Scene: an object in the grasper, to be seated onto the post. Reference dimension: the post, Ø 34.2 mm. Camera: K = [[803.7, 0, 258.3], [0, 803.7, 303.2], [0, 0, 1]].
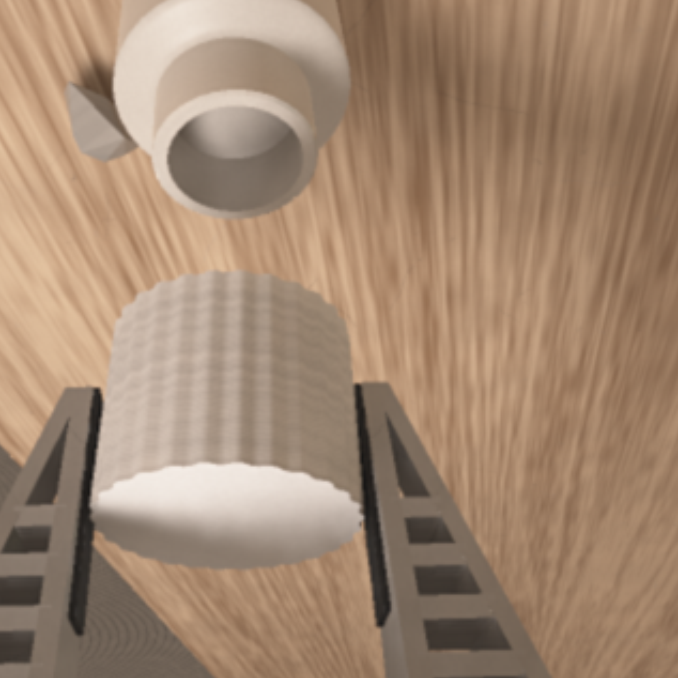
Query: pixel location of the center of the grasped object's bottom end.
[232, 344]

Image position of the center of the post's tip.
[235, 162]

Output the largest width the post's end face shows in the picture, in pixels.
160 px

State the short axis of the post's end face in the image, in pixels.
123 px

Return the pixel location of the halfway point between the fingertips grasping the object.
[228, 396]

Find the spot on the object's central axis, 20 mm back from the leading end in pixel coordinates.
[228, 451]

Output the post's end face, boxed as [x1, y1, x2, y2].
[155, 95, 315, 218]

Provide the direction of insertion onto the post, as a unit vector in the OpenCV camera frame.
[-0.05, -0.77, 0.63]

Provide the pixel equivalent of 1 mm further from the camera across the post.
3.8

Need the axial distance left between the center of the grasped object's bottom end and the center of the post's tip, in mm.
45.6 mm

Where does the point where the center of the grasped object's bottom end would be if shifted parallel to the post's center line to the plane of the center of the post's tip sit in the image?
[226, 166]

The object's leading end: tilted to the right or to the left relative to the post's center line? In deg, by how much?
Right, 3°

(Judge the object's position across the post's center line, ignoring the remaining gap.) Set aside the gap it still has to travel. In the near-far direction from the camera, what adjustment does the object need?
Move it nearer the camera.

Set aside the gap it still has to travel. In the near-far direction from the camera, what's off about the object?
It's too far from the camera.

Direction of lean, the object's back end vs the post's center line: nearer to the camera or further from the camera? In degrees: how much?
Further, 2°

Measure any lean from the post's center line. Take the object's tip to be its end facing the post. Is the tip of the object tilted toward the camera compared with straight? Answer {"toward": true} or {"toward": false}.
{"toward": true}

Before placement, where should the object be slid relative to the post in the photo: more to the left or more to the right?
It should be slid more to the right.

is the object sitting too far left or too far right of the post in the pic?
too far left

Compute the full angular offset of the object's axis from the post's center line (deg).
4°
